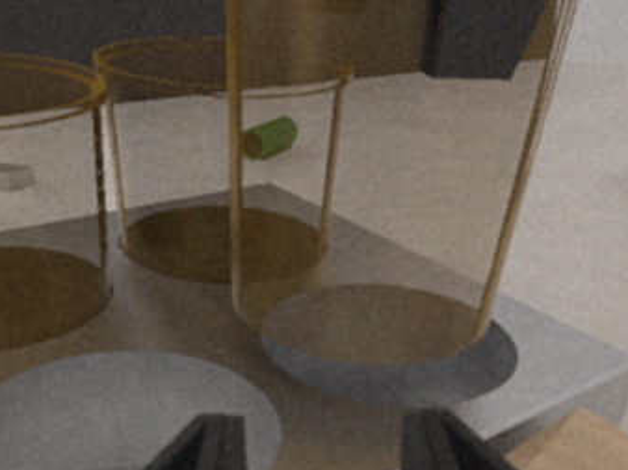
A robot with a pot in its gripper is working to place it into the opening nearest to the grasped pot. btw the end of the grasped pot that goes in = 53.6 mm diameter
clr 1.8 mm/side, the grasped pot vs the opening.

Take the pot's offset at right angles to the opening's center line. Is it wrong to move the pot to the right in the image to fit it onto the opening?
No
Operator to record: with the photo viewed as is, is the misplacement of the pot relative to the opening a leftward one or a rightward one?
Leftward
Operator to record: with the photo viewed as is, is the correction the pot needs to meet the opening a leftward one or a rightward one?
Rightward
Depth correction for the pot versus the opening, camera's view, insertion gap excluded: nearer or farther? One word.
farther
